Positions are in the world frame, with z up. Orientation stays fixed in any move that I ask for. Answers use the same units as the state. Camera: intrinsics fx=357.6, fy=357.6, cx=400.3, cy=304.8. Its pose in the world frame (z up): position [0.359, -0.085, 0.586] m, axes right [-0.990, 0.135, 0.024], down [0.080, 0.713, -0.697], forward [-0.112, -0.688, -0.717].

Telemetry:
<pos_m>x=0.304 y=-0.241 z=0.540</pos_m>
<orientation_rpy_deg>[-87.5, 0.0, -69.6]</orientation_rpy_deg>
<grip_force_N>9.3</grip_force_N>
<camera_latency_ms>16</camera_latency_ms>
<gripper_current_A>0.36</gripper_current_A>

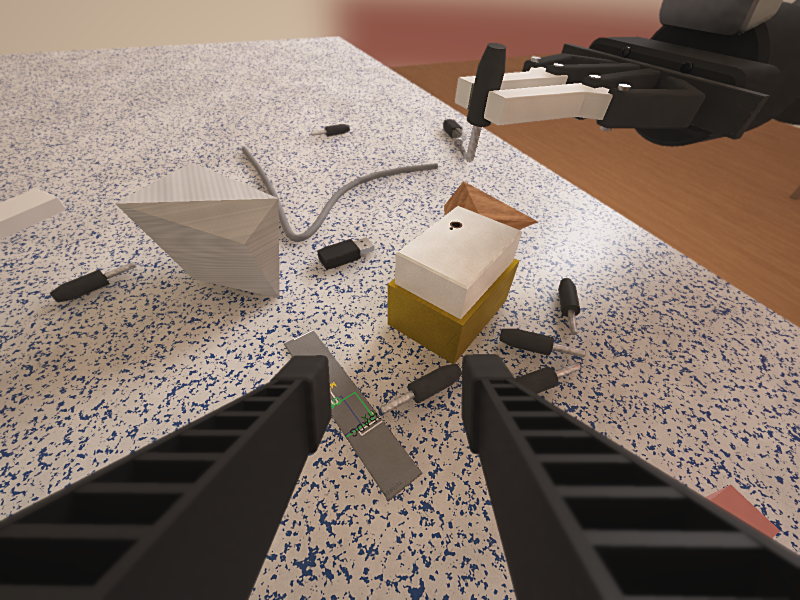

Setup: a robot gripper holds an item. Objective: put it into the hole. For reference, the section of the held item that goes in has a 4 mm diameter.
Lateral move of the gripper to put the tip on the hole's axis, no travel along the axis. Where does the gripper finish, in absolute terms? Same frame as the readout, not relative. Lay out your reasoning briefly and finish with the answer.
Now at x=0.304 y=-0.241 z=0.540
Move by x=0.001 y=0.000 z=0.000
x: 0.304 + 0.001 = 0.305
y: -0.241 + 0.000 = -0.241
z: 0.540 + 0.000 = 0.540
So: x=0.305 y=-0.241 z=0.540
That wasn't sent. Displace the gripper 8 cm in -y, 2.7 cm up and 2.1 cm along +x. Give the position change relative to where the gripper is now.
x=0.021 y=-0.080 z=0.027
